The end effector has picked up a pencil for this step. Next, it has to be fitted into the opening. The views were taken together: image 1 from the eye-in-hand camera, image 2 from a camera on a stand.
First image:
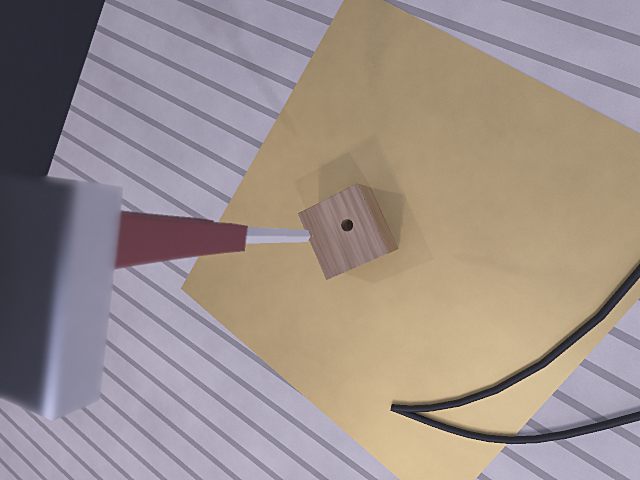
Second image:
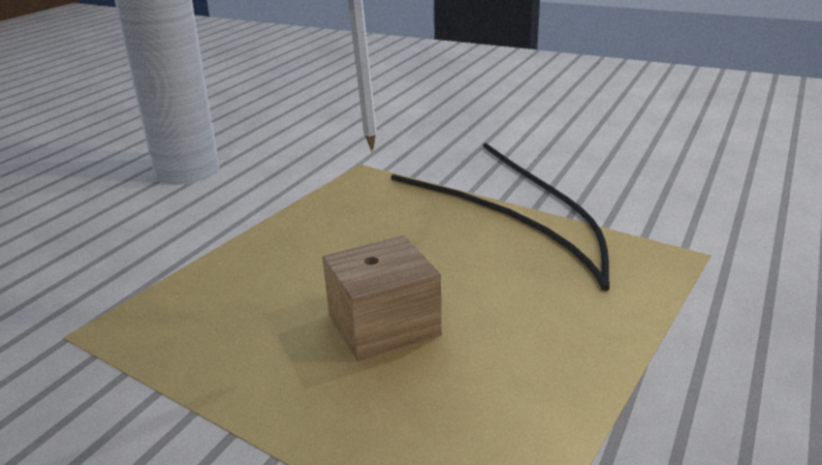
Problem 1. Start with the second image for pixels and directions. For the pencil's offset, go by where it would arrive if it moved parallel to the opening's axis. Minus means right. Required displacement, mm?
5 mm
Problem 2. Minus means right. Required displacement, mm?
5 mm
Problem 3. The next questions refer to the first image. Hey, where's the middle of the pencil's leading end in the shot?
x=312, y=235
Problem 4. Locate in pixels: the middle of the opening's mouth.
x=347, y=225
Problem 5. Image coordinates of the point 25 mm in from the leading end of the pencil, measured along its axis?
x=293, y=235
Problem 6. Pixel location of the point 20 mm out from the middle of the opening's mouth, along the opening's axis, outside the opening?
x=338, y=225
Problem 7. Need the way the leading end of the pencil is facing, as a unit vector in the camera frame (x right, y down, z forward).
[0.35, 0.00, 0.94]
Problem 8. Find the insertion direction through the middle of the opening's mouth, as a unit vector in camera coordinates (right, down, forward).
[0.34, -0.05, 0.94]
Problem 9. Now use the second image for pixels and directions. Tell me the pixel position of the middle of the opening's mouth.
x=371, y=260
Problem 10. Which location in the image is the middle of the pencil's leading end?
x=372, y=153
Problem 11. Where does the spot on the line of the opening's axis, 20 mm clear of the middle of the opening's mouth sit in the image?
x=369, y=231
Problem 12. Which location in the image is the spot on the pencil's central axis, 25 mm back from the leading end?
x=367, y=109
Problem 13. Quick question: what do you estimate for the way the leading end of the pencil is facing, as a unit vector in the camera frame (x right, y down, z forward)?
[0.08, 0.86, 0.51]
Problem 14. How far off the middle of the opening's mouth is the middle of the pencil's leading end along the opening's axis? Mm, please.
68 mm
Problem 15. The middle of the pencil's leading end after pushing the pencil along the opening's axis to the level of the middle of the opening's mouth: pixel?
x=379, y=261
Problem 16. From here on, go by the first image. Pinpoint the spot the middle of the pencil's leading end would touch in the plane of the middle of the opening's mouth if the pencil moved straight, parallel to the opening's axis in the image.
x=346, y=231
